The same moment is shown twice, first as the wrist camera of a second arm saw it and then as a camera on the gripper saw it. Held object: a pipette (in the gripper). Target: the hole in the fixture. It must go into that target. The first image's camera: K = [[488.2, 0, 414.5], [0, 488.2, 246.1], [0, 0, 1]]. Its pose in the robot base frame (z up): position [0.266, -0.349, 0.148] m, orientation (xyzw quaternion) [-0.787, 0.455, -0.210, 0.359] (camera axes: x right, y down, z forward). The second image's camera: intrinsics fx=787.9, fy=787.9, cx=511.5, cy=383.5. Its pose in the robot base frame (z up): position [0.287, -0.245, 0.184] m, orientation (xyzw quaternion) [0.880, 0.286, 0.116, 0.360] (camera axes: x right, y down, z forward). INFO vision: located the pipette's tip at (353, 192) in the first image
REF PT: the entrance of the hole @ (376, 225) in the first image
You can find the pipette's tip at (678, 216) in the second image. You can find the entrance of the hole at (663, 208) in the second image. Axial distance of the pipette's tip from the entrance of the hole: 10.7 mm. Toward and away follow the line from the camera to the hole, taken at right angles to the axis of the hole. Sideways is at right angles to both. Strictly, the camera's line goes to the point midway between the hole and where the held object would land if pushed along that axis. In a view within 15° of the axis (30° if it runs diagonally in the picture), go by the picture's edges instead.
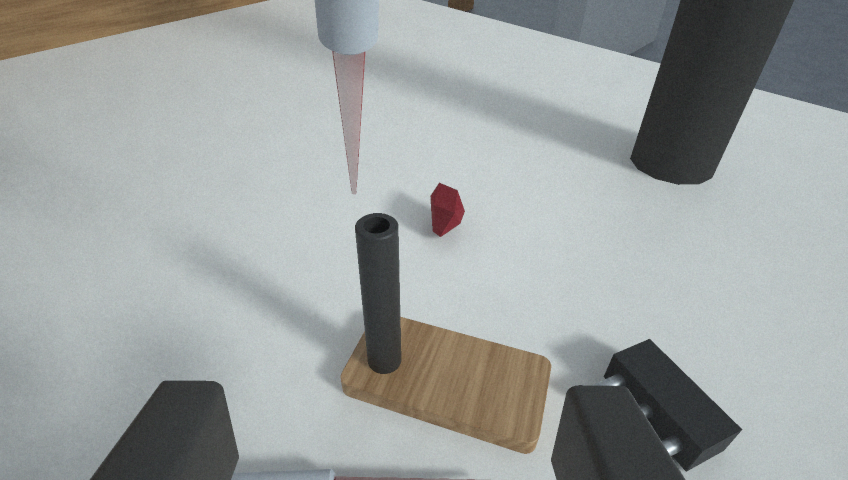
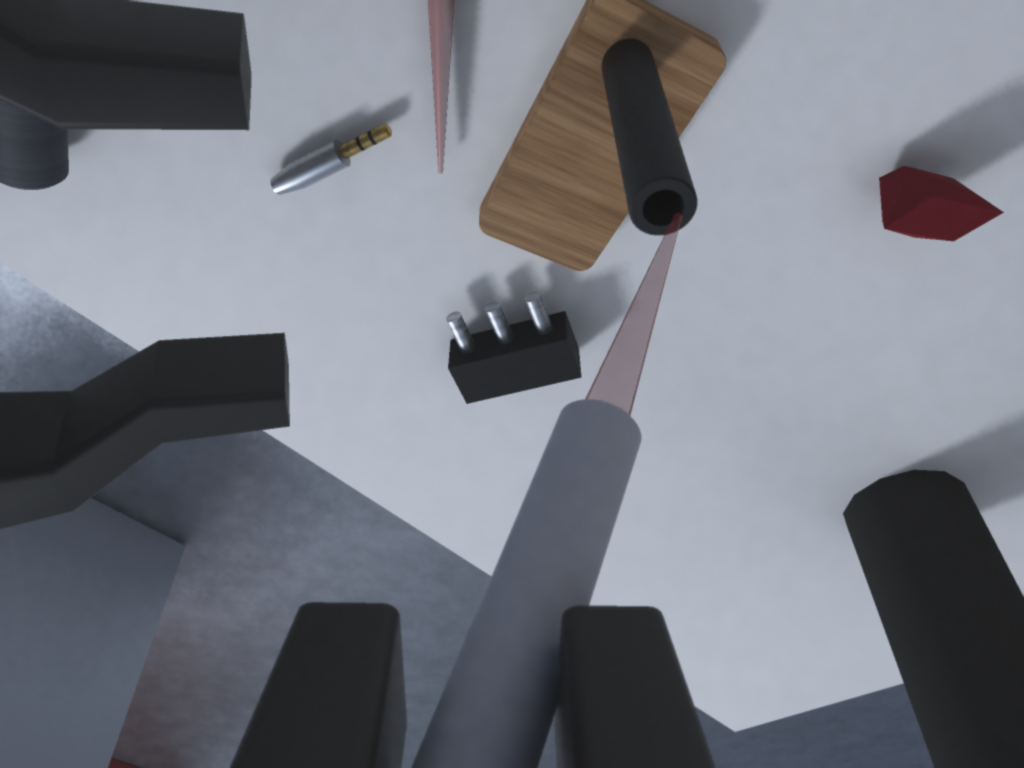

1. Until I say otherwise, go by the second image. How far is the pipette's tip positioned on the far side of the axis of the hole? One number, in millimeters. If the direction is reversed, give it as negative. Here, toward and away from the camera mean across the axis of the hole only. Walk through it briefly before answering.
The second image: tip at (678, 216), hole at (663, 208)
The first image: tip at (353, 192), hole at (376, 225)
Let g be the gap along the axis, d the offset away from the second image's camera, and s the offset to the right in the second image
s ≈ 1.9 mm
In the second image it looks 1.8 mm out along the axis: 0.55 g + 0.84 d - 0.01 s = 1.8
In the first image it looks 8.5 mm out along the axis: 0.79 g + 0.22 d + 0.58 s = 8.5
Solving: g = 10.7 mm, d = -4.9 mm
=> -4.9
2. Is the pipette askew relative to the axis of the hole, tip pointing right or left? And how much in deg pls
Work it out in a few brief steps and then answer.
Tip at (678, 216)
50 mm back along its center line: (590, 454)
If it were straight, that would be at (744, 462)
The difference has a component of 147.7 px left
At about 8.89 px/mm, that's 147.7 / 8.89 = 16.6 mm
Its rear end leans asin(16.6 / 50) = 19° that way, so its tip points right
=> right, 19 degrees
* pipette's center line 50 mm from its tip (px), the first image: (347, 12)
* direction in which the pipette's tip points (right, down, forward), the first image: [-0.09, 0.50, 0.86]
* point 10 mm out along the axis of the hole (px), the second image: (671, 241)
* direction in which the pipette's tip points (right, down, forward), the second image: [0.34, -0.69, 0.64]
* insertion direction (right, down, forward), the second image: [0.00, -0.70, 0.71]
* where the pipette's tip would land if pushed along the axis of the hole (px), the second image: (668, 180)
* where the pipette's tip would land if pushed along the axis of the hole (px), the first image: (357, 226)
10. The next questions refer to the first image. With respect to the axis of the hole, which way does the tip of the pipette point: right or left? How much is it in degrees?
left, 2 degrees
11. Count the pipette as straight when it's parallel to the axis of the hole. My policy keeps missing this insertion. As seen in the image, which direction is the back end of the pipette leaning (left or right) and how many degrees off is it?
Right, 2 degrees
